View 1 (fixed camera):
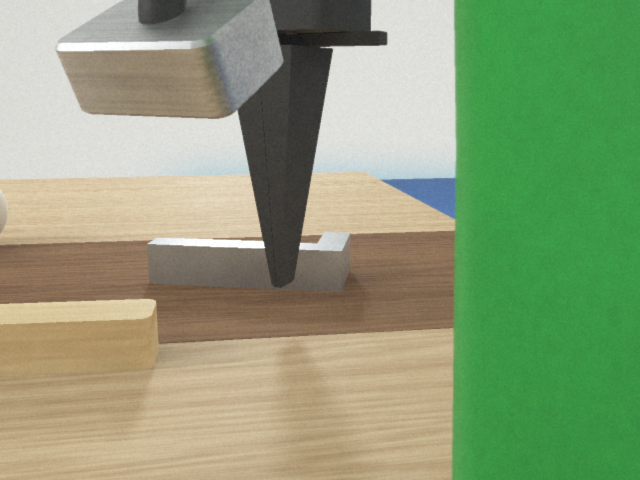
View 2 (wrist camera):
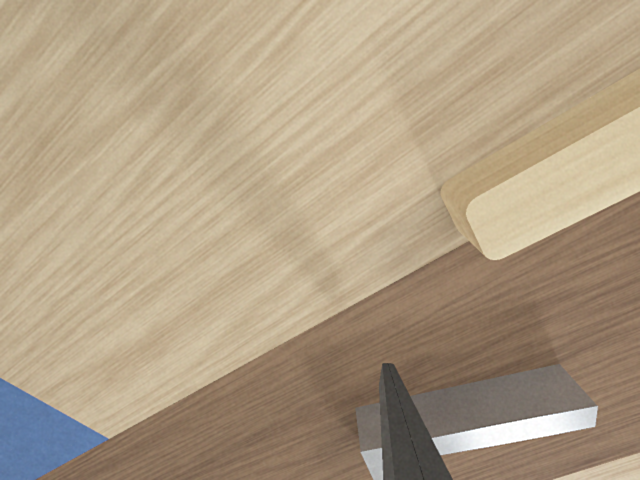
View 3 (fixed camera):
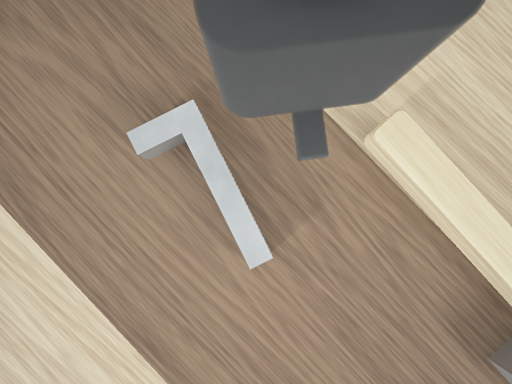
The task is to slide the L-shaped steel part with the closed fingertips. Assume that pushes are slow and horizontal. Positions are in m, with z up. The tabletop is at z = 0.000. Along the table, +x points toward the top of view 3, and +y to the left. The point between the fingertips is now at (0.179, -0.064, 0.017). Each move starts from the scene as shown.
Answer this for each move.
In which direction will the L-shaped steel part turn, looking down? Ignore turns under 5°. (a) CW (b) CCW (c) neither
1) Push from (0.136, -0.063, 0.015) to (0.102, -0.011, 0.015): a
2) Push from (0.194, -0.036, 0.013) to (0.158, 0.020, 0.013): b
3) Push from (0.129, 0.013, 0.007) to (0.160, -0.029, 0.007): a
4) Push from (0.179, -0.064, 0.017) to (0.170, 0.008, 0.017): b
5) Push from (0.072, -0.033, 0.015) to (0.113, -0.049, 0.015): b
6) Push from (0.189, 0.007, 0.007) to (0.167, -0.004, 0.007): c
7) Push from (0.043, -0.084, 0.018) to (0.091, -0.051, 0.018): c
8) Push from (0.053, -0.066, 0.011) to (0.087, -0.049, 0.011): c
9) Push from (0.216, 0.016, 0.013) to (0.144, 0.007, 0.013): b
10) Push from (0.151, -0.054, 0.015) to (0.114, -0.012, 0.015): a
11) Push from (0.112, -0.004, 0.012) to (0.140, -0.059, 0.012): b
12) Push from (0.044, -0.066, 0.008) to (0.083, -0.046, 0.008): c
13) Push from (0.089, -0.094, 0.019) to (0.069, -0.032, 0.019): a
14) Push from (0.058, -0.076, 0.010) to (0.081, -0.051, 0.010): c
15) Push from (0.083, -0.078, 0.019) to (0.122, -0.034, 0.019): a
